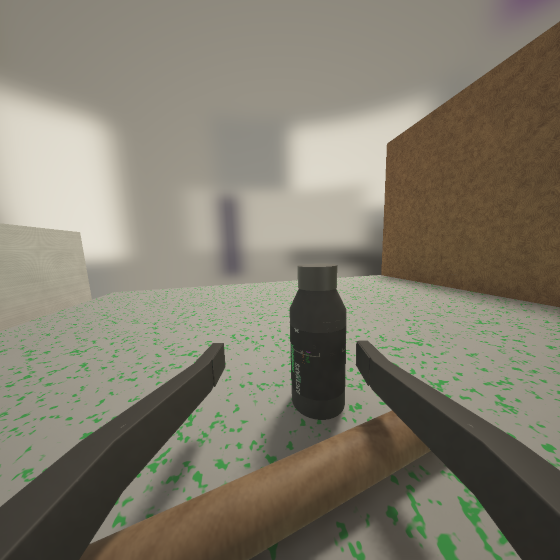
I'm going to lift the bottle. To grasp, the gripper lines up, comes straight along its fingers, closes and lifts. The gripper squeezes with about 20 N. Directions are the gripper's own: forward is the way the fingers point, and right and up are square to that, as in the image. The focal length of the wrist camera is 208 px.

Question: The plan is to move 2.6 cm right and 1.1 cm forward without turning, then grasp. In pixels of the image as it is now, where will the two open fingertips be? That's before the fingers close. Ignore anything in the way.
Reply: (263, 346) and (386, 345)

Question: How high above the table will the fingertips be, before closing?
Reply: 4.7 cm

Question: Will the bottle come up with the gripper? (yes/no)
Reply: yes

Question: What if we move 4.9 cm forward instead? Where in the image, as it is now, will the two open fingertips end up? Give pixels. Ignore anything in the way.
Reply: (240, 327) and (338, 326)

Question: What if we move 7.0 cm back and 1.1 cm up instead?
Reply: (163, 428) and (425, 428)

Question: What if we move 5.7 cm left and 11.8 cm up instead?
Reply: (120, 178) and (265, 171)

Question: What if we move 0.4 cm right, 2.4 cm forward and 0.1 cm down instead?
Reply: (238, 341) and (351, 339)

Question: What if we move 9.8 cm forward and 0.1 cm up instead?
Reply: (249, 311) and (327, 309)

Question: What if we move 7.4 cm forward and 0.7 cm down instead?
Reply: (245, 325) and (332, 323)

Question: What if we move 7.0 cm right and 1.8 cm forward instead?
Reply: (322, 341) and (442, 339)

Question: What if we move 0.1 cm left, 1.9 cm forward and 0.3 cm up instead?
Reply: (230, 338) and (346, 336)
